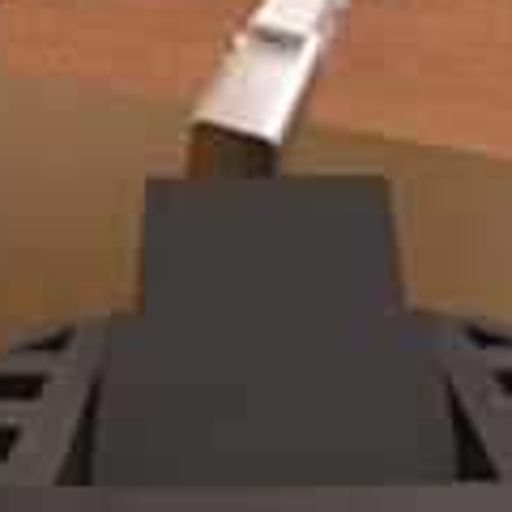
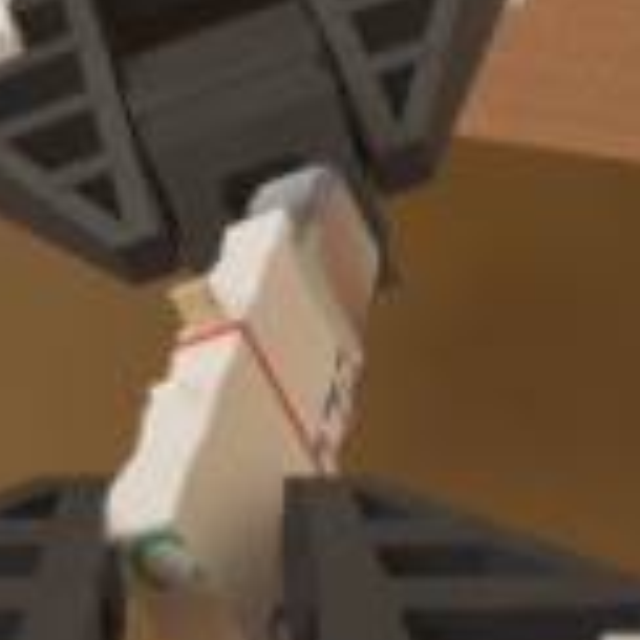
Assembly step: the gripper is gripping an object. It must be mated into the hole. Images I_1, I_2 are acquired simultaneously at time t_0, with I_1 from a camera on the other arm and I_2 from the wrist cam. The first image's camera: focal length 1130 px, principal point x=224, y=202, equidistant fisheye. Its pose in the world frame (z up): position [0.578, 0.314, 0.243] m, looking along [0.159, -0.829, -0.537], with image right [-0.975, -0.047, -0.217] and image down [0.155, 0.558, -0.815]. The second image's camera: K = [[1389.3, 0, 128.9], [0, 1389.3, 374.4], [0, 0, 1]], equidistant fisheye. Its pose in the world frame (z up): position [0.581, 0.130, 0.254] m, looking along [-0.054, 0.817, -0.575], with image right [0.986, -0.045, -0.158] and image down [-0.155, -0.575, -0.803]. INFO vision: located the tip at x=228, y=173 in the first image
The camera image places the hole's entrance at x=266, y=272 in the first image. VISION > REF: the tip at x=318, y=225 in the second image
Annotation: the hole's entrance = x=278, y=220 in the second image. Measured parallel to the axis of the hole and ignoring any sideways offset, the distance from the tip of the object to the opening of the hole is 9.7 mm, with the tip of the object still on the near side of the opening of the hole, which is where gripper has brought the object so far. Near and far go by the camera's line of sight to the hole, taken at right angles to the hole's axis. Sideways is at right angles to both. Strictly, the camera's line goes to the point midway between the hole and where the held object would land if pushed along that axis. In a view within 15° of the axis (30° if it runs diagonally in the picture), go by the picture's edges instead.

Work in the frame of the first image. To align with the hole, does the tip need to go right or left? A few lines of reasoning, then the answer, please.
Tip at x=228, y=173, hole at x=266, y=272
Gap along the axis ≈ 9.7 mm
Pushed straight in, it lands at x=227, y=256
Its miss has a component of 39.3 px left
Scale that way ≈ 12.68 px/mm
Offset = 39.3 / 12.68 = 3.1 mm
Answer: right
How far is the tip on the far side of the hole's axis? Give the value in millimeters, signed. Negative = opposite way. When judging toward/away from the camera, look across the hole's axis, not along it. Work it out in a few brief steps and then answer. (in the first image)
The first image: tip at x=228, y=173, hole at x=266, y=272
The second image: tip at x=318, y=225, hole at x=278, y=220
Let g be the gap along the axis, d the offset away from the first image's camera, and s the offset to the right in the first image
s ≈ -3.1 mm
In the first image it looks 8.4 mm out along the axis: 0.73 g - 0.68 d - 0.02 s = 8.4
In the second image it looks 1.6 mm out along the axis: 0.35 g + 0.94 d + 0.01 s = 1.6
Solving: g = 9.7 mm, d = -1.9 mm
Answer: -1.9
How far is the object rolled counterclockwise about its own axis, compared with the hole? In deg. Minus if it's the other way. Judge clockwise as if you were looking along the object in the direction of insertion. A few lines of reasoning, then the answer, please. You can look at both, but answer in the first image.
Across its tip, its midline runs from x=186, y=160 to x=270, y=186
Matched to the hole, that would run from x=186, y=165 to x=270, y=181
So it's rolled about 8° counterclockwise
Answer: 8
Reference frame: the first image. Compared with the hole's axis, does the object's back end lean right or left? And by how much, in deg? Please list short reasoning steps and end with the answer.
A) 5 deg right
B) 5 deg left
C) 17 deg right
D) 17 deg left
Tip at x=228, y=173
20 mm back along its center line: x=291, y=45
If it were straight, that would be at x=229, y=36
The difference has a component of 61.5 px right
At about 10.23 px/mm, that's 61.5 / 10.23 = 6.0 mm
Its back end leans asin(6.0 / 20) = 17° that way, so its tip points left
Answer: C
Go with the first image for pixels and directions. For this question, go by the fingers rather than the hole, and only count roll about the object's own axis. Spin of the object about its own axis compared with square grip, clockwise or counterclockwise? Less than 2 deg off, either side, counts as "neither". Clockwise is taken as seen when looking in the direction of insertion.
counterclockwise
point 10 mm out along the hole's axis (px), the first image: x=264, y=187
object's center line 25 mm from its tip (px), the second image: x=268, y=380
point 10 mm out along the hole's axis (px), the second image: x=291, y=258
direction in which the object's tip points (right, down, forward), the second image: [0.26, -0.53, 0.81]
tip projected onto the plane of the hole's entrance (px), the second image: x=303, y=191
